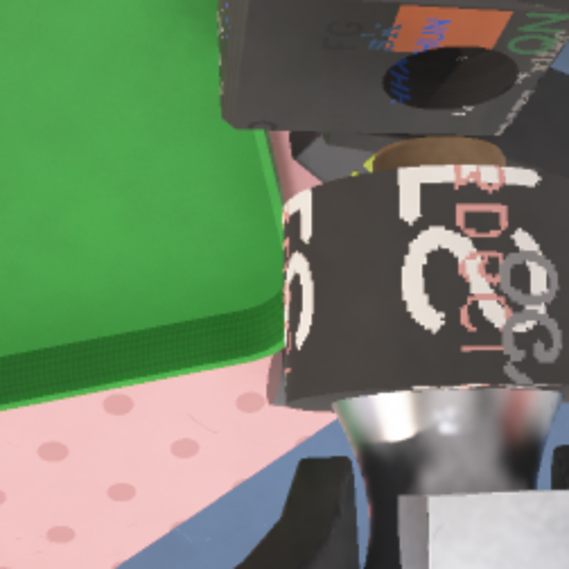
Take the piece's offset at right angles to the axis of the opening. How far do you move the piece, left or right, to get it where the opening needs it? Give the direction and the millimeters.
2.3 mm right

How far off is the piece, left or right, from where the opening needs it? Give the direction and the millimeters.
2.3 mm left

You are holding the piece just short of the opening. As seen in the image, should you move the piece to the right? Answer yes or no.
Yes

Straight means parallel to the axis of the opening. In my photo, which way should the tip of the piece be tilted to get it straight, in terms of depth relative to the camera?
Away from the camera

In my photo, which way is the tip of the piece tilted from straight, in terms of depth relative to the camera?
Toward the camera

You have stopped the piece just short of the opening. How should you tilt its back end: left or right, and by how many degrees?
Right, 3°

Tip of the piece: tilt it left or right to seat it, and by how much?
Left by 3°

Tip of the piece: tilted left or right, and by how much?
Right by 3°

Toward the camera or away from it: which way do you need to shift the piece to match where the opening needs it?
Away

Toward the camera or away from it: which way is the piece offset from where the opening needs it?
Toward
